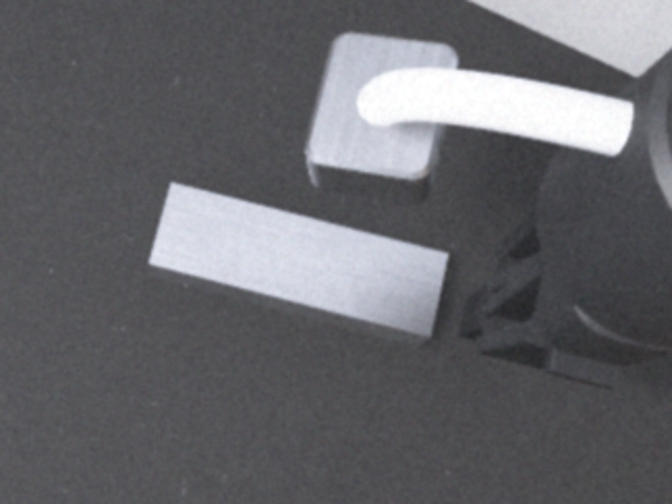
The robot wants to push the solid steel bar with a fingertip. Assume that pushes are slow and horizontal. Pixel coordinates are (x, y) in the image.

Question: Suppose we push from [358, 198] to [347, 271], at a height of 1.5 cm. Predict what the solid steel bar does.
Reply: It slides, and turns clockwise by about 20° (seen from above).

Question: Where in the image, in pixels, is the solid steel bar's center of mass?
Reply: [294, 265]

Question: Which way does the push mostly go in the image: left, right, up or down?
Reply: down
